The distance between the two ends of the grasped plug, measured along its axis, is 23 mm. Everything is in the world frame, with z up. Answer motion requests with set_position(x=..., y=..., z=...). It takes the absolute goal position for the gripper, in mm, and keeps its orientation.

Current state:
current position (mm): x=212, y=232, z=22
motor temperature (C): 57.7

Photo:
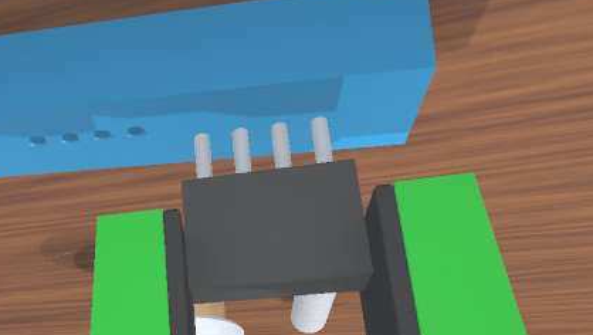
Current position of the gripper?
x=212, y=232, z=22

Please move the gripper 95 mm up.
set_position(x=212, y=232, z=117)

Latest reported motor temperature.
57.7 C
